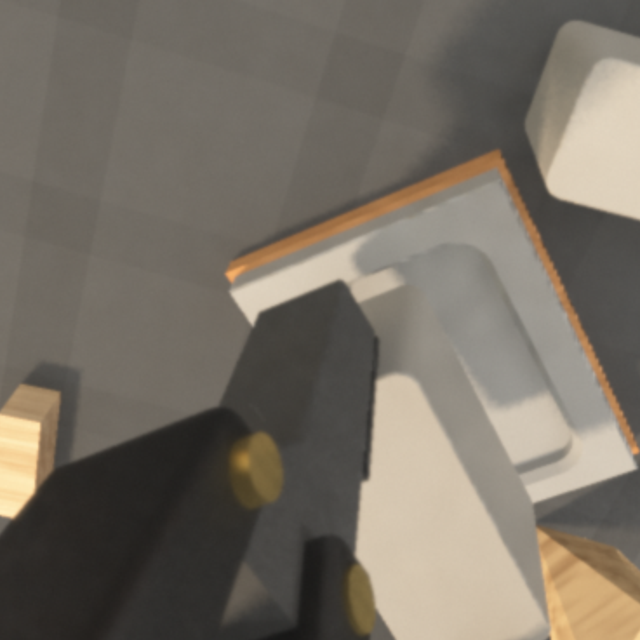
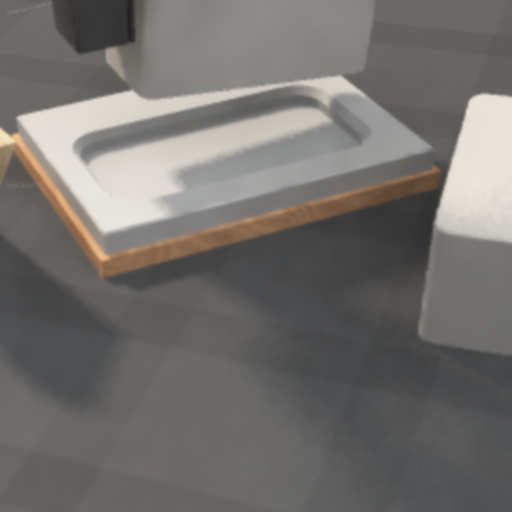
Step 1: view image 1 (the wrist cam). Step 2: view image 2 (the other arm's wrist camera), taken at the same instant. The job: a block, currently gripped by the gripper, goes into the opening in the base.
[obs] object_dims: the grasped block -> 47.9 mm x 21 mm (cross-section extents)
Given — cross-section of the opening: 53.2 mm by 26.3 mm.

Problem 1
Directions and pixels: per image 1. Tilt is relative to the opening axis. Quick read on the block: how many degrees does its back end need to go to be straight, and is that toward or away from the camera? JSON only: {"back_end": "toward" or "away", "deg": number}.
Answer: {"back_end": "away", "deg": 5}
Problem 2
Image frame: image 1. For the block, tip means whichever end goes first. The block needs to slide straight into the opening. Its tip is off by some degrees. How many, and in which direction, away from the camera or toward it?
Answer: 5 degrees, away from the camera.
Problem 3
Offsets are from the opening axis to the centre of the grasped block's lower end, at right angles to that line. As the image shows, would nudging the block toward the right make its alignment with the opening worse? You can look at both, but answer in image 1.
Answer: No
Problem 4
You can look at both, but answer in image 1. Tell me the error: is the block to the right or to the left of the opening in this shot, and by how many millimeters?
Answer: To the left, 7.4 millimeters
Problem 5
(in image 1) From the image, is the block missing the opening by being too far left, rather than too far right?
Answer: Yes
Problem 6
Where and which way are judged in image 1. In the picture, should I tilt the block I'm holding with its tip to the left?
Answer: Yes
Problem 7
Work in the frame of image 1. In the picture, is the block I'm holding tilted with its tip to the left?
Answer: No
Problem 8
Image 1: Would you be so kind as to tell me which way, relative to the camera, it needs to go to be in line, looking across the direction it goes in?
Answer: Away from the camera
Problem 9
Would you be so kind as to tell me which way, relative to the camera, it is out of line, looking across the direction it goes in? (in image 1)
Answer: Toward the camera
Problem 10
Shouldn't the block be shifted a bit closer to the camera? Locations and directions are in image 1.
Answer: No
